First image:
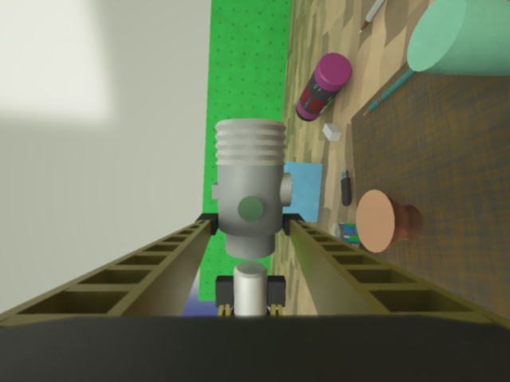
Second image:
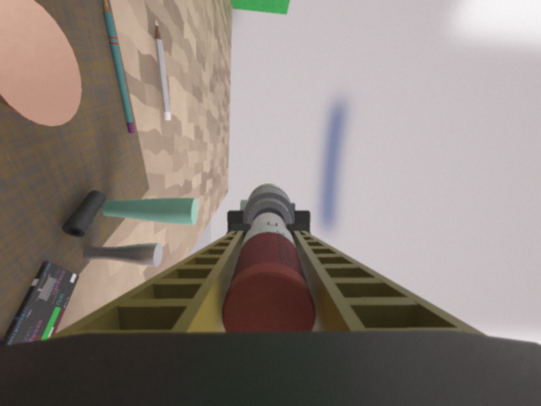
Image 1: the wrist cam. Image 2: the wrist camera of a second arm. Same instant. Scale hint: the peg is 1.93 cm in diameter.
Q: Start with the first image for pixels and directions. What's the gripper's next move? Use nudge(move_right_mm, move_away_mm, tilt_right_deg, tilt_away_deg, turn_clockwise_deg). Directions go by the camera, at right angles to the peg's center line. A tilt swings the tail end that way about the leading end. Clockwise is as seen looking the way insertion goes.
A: nudge(0.3, -0.1, 0, 0, 0)
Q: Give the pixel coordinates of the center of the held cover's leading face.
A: (250,248)
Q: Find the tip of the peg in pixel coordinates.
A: (250,267)
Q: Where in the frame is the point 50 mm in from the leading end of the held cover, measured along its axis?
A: (250,159)
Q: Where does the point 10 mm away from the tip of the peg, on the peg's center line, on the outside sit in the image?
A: (250,250)
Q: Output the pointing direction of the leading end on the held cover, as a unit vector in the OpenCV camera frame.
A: [-0.01, 0.99, 0.15]
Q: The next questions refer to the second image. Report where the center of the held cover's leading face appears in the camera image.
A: (268,223)
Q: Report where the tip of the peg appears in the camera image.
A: (268,228)
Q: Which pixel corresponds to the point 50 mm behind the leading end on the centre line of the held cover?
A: (268,207)
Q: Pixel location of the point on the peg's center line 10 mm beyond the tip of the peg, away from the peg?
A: (268,223)
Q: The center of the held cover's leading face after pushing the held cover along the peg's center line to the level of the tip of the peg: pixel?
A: (268,228)
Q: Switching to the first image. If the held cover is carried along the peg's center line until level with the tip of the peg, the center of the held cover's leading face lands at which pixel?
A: (250,266)
